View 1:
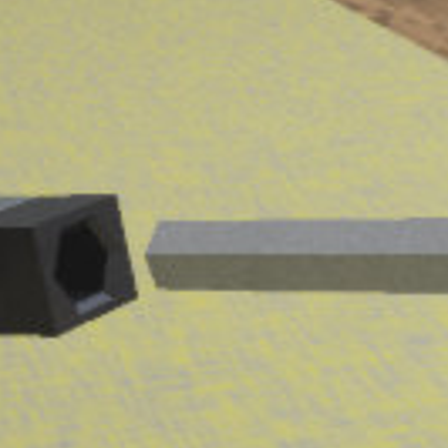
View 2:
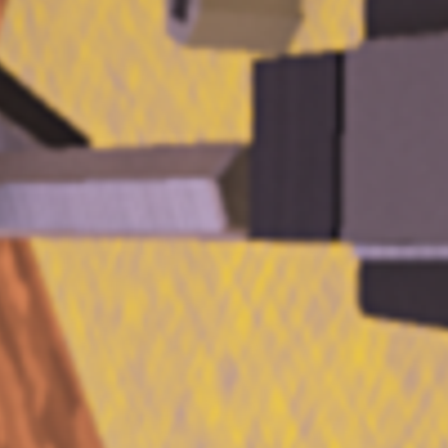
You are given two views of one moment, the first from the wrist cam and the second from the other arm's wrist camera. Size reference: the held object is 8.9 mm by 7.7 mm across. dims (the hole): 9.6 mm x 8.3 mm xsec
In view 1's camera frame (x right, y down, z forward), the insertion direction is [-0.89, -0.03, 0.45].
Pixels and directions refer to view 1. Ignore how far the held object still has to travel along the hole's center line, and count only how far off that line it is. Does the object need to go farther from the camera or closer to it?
Closer to the camera, by 2.7 mm.
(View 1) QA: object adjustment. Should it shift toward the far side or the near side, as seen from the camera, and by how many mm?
Near side, 2.7 mm
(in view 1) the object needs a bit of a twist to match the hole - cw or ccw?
ccw
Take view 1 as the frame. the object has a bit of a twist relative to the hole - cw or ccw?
cw
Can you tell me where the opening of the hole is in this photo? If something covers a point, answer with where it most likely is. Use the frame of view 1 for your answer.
(87, 264)
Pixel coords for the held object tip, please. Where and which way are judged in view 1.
(166, 256)
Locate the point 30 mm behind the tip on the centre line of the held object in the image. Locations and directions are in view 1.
(393, 256)
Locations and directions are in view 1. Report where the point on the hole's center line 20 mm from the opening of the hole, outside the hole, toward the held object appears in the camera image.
(230, 264)
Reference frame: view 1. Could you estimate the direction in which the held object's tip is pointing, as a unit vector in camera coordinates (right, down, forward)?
[-0.89, -0.03, 0.45]
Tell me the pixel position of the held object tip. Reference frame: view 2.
(253, 191)
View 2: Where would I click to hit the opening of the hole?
(317, 154)
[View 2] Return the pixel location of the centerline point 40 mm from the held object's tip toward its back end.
(30, 195)
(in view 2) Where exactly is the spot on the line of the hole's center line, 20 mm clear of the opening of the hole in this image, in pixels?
(187, 159)
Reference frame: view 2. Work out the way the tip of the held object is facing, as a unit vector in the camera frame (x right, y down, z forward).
[0.59, 0.03, -0.81]
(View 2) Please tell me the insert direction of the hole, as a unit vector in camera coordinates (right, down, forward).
[0.59, 0.03, -0.81]
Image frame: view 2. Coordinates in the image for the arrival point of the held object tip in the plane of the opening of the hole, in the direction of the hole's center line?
(315, 189)
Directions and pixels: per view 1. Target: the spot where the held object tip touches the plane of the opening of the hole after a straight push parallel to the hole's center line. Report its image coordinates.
(103, 256)
